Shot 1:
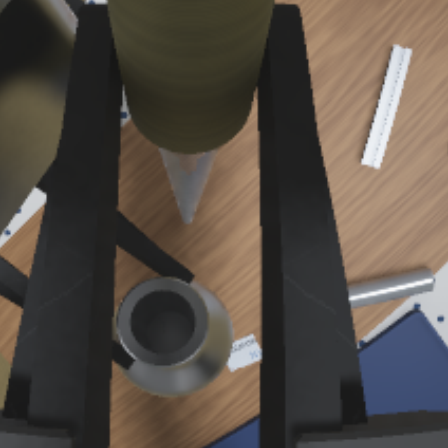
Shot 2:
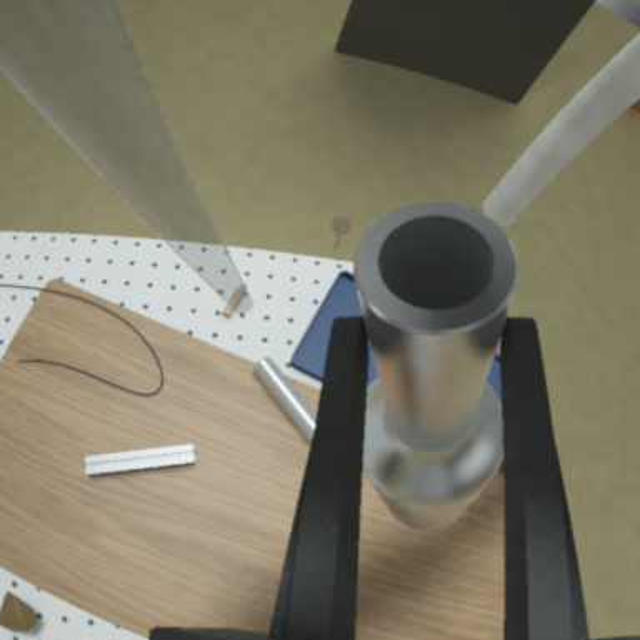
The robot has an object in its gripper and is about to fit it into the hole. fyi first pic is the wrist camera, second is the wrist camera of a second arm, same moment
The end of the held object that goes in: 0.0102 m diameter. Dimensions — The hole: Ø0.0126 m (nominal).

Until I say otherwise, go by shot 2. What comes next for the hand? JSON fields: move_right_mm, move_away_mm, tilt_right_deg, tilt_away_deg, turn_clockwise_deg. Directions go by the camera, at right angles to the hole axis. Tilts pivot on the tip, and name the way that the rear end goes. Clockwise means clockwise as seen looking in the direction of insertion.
{"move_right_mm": 20.5, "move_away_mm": 1.2, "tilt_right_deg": 2, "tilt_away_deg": 0, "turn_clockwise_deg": 0}
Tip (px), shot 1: (187, 218)
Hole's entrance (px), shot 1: (162, 321)
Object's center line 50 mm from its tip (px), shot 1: (189, 111)
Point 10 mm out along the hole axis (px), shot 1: (160, 318)
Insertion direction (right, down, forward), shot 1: [0.06, 0.39, 0.92]
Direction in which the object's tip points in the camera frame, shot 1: [0.06, 0.42, 0.91]
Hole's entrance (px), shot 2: (436, 259)
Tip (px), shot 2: (243, 305)
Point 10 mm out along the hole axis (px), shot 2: (437, 198)
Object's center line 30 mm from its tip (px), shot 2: (76, 62)
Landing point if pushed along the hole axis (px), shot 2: (254, 320)
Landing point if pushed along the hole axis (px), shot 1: (187, 222)
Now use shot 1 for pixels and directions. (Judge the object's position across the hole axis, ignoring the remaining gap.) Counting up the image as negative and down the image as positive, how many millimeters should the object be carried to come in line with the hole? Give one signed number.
+19.9 mm
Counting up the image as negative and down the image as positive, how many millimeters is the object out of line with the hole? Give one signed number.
-19.9 mm
